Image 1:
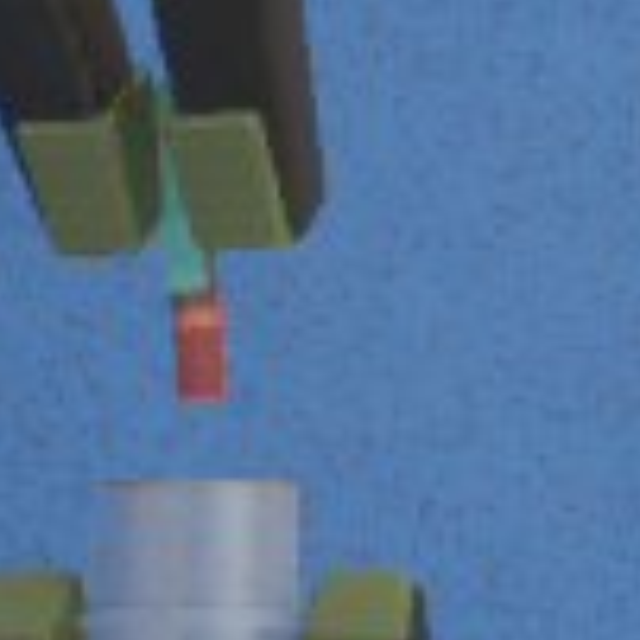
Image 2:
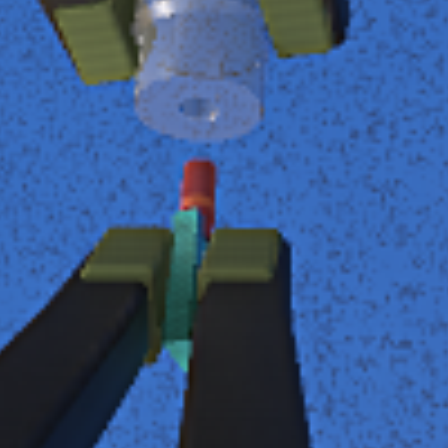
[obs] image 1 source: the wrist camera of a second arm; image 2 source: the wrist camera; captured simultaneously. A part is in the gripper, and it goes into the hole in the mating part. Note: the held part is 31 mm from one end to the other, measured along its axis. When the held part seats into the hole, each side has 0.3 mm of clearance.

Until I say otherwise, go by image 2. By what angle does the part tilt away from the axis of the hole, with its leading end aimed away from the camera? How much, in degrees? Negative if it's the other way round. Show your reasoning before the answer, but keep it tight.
Leading end at (200, 167)
30 mm back along its center line: (187, 352)
If it were straight, that would be at (182, 368)
The difference has a component of 13.2 px nearer to the camera
At about 2.69 px/mm, that's 13.2 / 2.69 = 4.9 mm
Its back end leans asin(4.9 / 30) = 9° that way, so its leading end points further from the camera
Answer: +9
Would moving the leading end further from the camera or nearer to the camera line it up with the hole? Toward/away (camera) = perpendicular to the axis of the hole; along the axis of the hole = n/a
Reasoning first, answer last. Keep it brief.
Image 2: leading end at (200, 167), hole at (198, 109)
Image 1: leading end at (201, 396), hole at (196, 484)
Let g be the gap along the axis, d the offset away from image 2's camera, and s the offset to the right in image 2
s ≈ 1.0 mm
In image 2 it looks 8.5 mm out along the axis: 0.86 g + 0.51 d = 8.5
In image 1 it looks 8.5 mm out along the axis: 1.0 g - 0.04 d - 0.03 s = 8.5
Solving: g = 8.6 mm, d = 2.1 mm
Answer: nearer
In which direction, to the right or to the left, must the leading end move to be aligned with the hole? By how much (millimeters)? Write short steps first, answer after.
Leading end at (200, 167), hole at (198, 109)
Gap along the axis ≈ 8.6 mm
Pushed straight in, it lands at (204, 116)
Its miss has a component of 6.6 px to the right
Scale that way ≈ 6.75 px/mm
Offset = 6.6 / 6.75 = 1.0 mm
Answer: 1.0 mm left
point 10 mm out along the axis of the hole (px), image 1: (199, 379)
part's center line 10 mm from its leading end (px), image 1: (193, 293)
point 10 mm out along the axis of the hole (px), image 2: (193, 168)
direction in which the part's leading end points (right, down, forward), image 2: [-0.06, -0.71, 0.70]
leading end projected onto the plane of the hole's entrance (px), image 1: (199, 485)
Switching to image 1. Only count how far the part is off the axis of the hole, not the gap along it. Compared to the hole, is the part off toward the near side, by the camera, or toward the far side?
Toward the far side, 2.3 mm.
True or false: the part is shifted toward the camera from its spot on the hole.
False
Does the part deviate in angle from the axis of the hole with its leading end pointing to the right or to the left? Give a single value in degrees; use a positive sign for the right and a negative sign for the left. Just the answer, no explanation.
+6
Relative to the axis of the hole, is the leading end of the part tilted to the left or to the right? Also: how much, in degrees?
6 deg right
